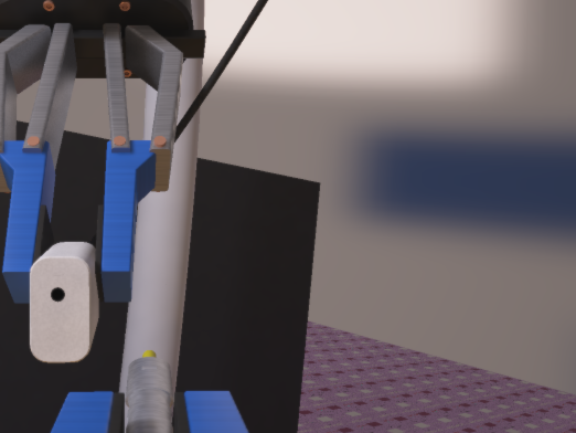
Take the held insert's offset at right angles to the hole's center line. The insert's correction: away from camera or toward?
Toward the camera.

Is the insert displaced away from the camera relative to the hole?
Yes

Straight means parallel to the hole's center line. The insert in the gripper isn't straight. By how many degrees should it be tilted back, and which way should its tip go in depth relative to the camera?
2°, tip away from the camera

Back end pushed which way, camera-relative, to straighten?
Toward the camera.

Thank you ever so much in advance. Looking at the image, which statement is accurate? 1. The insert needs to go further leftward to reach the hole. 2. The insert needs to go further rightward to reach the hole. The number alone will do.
1

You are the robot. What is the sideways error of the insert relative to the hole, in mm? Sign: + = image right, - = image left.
+29.9 mm

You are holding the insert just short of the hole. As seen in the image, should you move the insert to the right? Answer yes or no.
No
